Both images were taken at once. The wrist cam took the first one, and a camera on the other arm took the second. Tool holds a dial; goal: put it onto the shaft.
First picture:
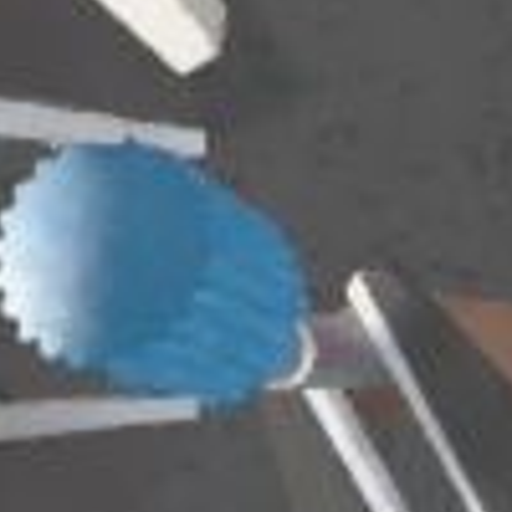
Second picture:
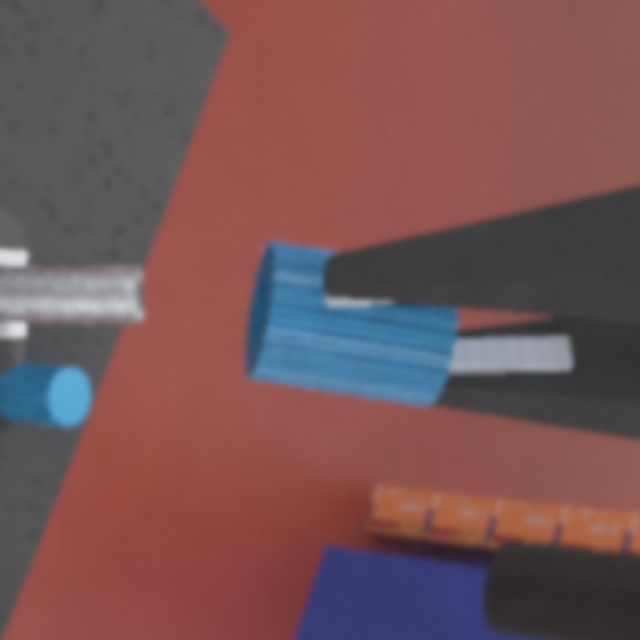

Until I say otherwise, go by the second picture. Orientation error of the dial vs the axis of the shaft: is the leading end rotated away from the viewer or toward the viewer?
toward

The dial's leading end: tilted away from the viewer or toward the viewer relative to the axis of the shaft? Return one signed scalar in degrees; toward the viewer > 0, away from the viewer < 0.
4.8

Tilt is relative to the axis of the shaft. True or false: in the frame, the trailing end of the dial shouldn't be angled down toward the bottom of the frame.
True

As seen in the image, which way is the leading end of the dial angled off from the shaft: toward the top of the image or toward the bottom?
top

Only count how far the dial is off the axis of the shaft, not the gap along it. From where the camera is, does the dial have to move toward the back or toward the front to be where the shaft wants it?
front

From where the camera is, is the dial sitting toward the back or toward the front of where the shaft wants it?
back
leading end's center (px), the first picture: (207,304)
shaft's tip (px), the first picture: (274,350)
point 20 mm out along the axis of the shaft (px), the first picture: (174,346)
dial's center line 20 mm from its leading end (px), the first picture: (114,257)
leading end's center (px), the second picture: (259,309)
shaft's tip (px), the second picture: (142,295)
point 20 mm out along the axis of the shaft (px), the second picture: (311,298)
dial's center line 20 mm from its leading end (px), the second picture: (416,335)
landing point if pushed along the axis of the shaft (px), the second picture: (142,308)
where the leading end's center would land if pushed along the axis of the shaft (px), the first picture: (275,310)
